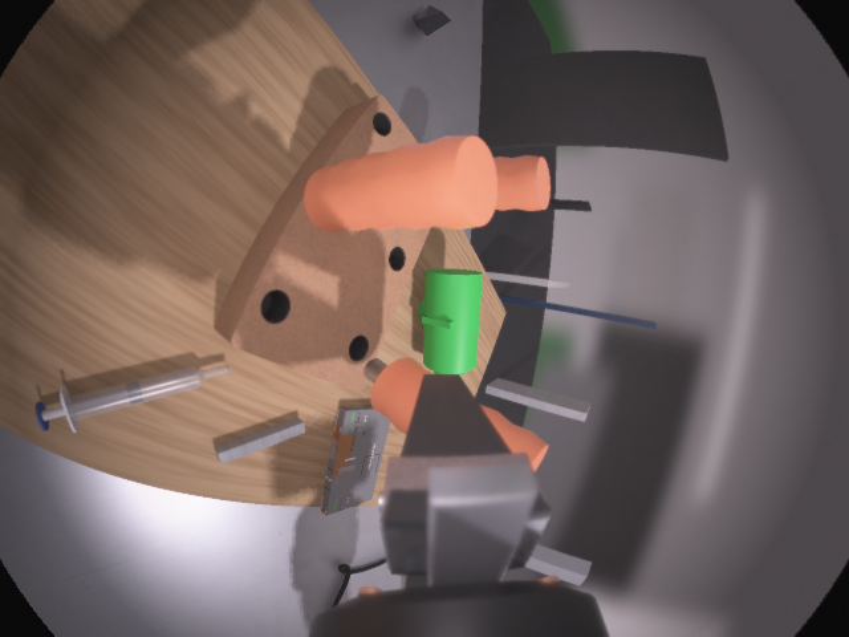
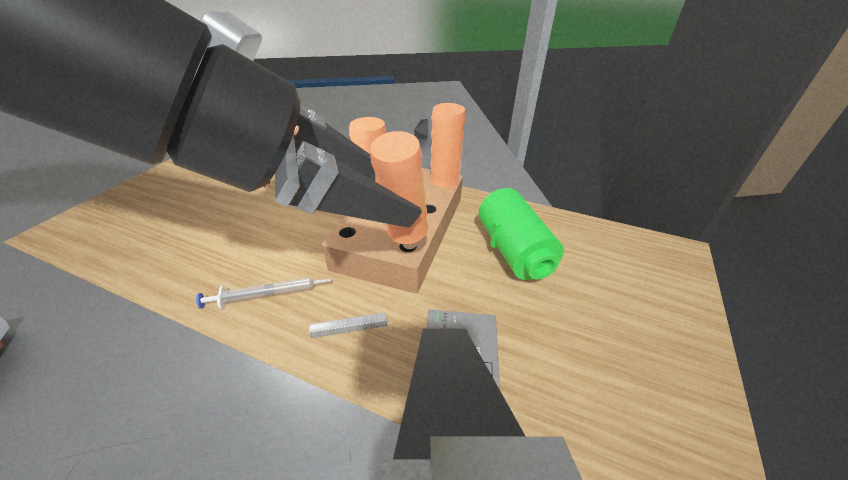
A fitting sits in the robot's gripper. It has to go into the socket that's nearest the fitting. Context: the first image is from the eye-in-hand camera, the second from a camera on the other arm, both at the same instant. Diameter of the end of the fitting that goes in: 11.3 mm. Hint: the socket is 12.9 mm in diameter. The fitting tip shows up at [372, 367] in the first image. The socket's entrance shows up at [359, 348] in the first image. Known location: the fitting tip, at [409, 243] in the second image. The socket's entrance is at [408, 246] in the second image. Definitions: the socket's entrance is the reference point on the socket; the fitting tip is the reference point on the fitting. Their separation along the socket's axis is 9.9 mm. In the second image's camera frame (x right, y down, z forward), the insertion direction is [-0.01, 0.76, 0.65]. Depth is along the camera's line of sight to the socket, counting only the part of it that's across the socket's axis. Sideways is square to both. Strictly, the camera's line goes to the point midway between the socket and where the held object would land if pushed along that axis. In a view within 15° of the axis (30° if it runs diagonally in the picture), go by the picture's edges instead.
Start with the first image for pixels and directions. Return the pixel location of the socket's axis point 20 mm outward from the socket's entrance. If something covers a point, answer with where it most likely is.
[386, 358]

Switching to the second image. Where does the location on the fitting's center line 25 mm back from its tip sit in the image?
[406, 221]

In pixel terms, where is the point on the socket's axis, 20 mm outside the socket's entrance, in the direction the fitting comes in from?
[407, 226]

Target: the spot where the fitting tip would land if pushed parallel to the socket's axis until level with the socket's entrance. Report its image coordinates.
[410, 252]

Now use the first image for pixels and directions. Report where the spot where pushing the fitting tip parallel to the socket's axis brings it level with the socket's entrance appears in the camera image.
[359, 362]

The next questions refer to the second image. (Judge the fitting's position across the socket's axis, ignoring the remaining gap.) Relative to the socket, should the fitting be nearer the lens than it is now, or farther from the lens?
Farther

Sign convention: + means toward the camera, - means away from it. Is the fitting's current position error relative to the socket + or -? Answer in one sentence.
The error is +.

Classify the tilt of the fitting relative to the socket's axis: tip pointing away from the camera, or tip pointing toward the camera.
Away

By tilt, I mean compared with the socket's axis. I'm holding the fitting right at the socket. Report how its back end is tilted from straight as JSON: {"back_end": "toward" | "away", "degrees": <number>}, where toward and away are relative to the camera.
{"back_end": "toward", "degrees": 11}

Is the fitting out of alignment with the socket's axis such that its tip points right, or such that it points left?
Right

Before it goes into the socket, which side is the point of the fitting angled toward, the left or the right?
It's angled toward the right.

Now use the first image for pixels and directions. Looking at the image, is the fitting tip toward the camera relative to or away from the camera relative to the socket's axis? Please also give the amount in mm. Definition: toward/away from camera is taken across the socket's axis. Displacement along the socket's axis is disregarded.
Away, 4.0 mm

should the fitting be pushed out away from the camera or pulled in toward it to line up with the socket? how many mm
pulled in toward the camera, 4.0 mm

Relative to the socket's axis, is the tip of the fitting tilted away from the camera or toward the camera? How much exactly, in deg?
Away, 1°
